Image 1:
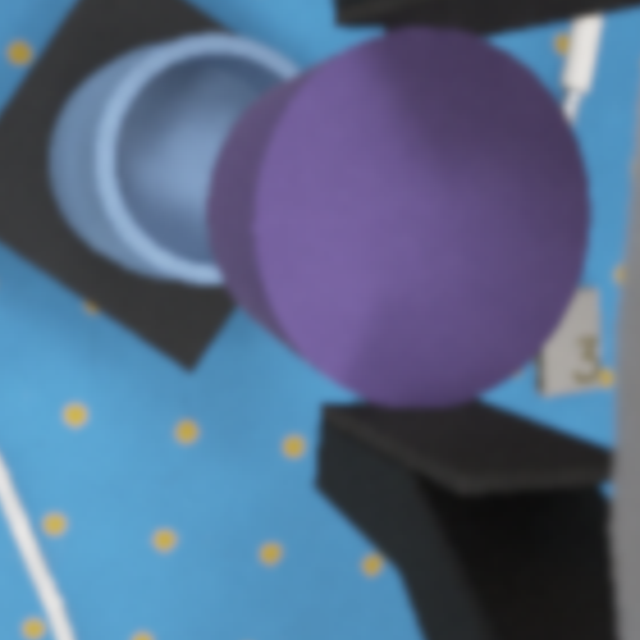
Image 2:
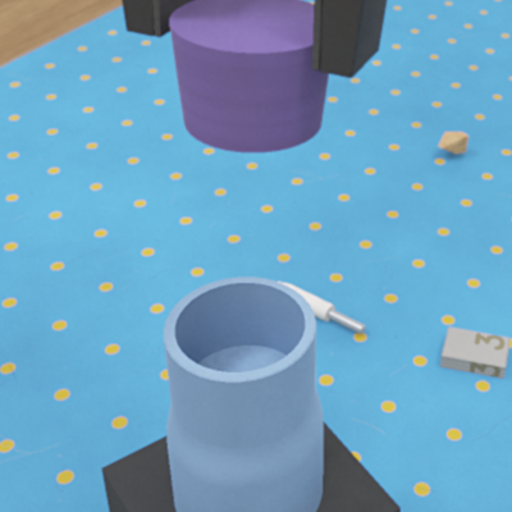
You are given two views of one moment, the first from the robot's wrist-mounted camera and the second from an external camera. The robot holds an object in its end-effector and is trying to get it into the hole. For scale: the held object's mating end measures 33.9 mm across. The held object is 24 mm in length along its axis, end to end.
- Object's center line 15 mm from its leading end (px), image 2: [253, 60]
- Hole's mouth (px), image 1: [219, 159]
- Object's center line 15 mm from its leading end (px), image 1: [393, 215]
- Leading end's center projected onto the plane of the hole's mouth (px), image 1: [220, 197]
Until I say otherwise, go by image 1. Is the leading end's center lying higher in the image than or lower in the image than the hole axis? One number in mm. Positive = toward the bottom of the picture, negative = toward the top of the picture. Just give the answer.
+6.1
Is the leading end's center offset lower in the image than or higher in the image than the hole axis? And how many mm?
6.1 mm lower
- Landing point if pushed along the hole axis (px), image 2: [261, 329]
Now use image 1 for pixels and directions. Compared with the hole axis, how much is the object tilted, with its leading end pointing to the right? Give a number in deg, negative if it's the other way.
-4
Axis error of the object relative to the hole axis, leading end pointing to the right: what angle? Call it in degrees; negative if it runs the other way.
-4
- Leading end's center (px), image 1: [340, 210]
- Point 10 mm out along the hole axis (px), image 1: [232, 158]
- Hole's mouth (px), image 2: [240, 324]
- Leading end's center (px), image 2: [253, 120]
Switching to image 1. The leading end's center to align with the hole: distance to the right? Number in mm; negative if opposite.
-0.2
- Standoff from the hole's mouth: 65.4 mm
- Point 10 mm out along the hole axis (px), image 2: [239, 296]
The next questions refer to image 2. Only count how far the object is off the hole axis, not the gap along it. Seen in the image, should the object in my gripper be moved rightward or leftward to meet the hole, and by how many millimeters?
Leftward, 5.5 mm
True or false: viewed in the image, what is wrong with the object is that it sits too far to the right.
True
